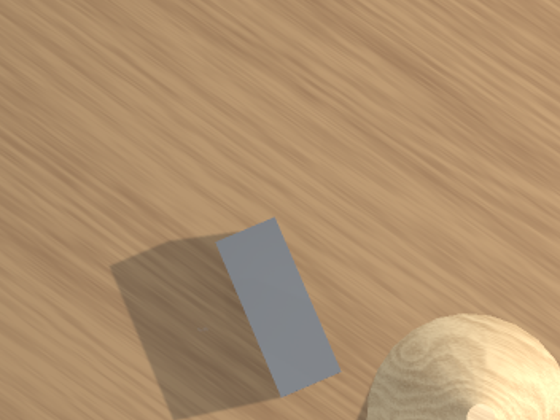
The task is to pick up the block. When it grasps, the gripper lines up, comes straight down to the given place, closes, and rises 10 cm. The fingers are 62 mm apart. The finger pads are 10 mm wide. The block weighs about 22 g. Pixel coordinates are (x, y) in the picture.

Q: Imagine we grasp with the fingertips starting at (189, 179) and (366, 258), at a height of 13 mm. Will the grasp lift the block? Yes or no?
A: No
